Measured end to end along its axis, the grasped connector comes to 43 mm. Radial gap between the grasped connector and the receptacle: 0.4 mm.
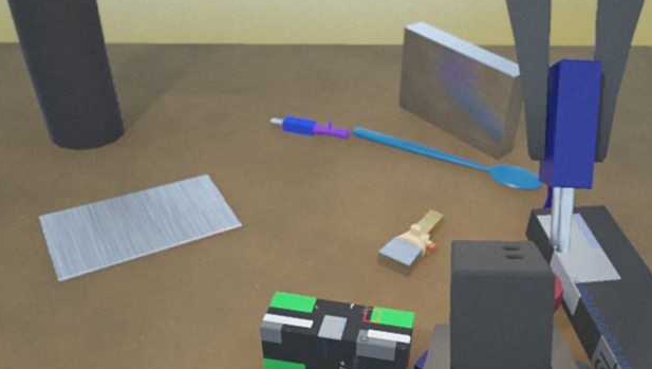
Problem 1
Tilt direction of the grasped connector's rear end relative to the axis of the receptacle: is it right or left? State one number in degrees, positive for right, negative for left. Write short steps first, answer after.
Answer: Tip at [559, 248]
30 mm back along its center line: [568, 121]
If it were straight, that would be at [565, 121]
The difference has a component of 2.7 px right
At about 4.4 px/mm, that's 2.7 / 4.4 = 0.6 mm
Its rear end leans asin(0.6 / 30) = 1° that way, so its tip points left
Answer: +1

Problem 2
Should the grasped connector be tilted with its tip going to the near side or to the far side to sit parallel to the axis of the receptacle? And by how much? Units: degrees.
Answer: far side, 3°

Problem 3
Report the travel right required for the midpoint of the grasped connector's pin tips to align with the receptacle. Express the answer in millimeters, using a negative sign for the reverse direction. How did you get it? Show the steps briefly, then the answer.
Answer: Tip at [559, 248], receptacle at [513, 252]
Gap along the axis ≈ 0.4 mm
Pushed straight in, it lands at [559, 250]
Its miss has a component of 45.8 px right
Scale that way ≈ 4.26 px/mm
Offset = 45.8 / 4.26 = 10.8 mm
Answer: -10.8

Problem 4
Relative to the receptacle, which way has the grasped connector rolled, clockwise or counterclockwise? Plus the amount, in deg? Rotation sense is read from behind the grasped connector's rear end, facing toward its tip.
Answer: counterclockwise, 1°

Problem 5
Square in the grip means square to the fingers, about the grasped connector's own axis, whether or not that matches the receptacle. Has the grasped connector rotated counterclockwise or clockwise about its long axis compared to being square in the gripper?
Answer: counterclockwise

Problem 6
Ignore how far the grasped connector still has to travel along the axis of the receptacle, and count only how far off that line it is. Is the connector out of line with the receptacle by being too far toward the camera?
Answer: No

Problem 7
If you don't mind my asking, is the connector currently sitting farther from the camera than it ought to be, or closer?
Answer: farther

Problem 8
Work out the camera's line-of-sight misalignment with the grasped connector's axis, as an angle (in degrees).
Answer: 80°

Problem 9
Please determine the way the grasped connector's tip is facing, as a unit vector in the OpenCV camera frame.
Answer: [-0.04, 0.99, 0.13]

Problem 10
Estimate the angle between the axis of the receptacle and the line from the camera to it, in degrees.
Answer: 76°

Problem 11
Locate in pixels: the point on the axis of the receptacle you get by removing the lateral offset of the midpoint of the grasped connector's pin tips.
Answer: [513, 250]
